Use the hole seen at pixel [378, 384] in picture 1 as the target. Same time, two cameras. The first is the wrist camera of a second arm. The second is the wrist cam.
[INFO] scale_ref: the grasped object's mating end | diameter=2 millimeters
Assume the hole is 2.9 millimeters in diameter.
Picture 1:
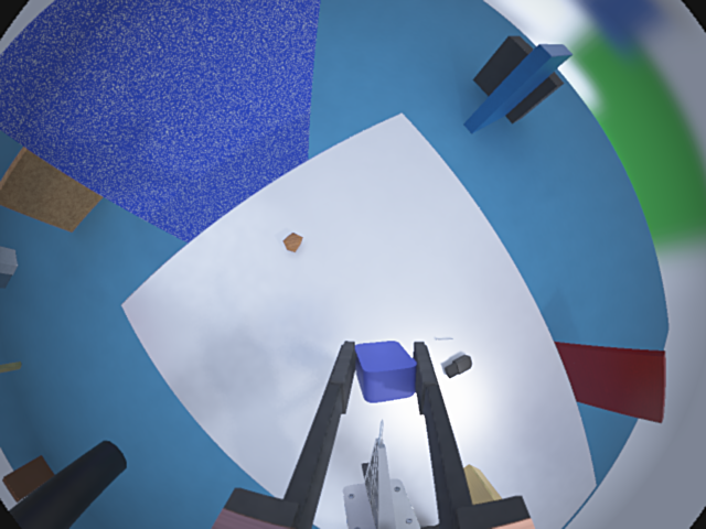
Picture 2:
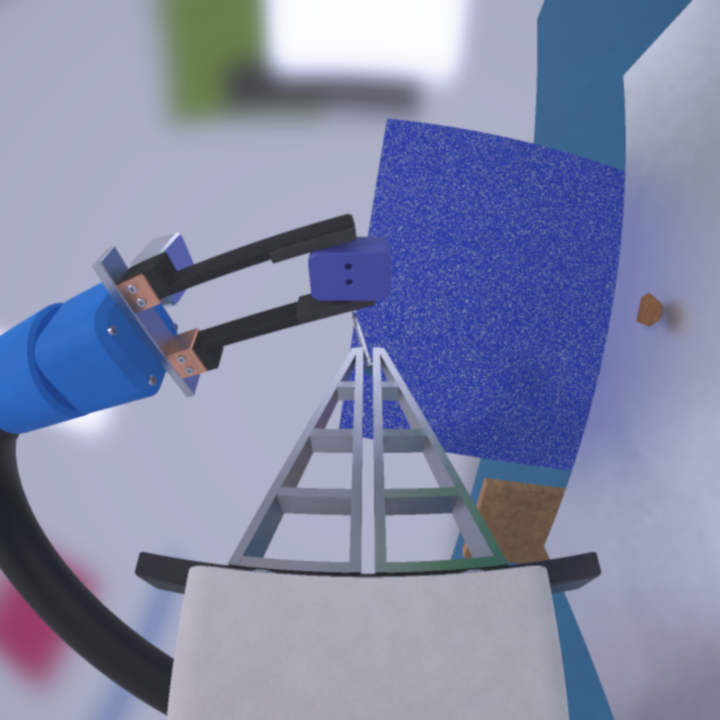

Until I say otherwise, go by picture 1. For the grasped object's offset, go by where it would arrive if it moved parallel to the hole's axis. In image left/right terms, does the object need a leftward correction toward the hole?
Yes
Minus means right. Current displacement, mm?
-2.0 mm
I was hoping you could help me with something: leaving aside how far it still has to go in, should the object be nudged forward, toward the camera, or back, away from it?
forward
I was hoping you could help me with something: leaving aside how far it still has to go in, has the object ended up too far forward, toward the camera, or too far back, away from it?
back
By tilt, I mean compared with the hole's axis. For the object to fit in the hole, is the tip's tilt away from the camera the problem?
No
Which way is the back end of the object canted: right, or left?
It's canted left.
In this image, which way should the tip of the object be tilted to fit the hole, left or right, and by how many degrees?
Left, 3 degrees
